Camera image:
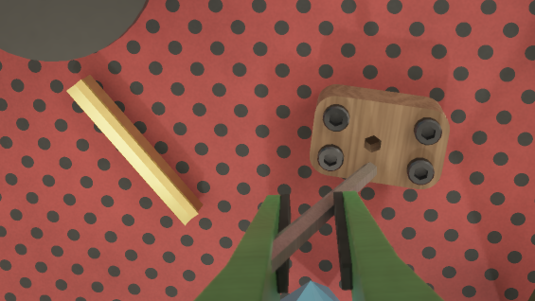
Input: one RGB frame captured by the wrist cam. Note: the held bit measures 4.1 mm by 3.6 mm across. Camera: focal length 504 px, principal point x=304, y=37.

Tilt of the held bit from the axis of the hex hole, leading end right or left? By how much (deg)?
right, 17 degrees

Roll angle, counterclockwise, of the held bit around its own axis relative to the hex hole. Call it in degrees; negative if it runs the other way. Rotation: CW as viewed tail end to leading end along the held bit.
+10

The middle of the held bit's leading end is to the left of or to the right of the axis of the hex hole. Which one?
left

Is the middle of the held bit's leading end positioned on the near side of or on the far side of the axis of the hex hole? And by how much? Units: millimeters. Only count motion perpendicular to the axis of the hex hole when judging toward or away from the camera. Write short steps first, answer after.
Leading end at x=370, y=169, hex hole at x=372, y=144
Gap along the axis ≈ 0.8 mm
Pushed straight in, it lands at x=370, y=168
Its miss has a component of 24.0 px to the far side
Scale that way ≈ 3.64 px/mm
Offset = 24.0 / 3.64 = 6.6 mm
So: far side, 6.6 mm

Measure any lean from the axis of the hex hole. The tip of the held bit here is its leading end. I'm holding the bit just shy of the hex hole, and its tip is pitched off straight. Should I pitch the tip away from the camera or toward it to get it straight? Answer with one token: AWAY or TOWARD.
TOWARD

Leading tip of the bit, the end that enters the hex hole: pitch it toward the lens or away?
Toward the lens
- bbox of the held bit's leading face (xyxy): [363, 162, 377, 177]
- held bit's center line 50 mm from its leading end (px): x=287, y=241
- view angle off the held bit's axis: 21 degrees
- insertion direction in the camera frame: [0.09, -0.21, 0.97]
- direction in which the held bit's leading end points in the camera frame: [0.39, 0.00, 0.92]
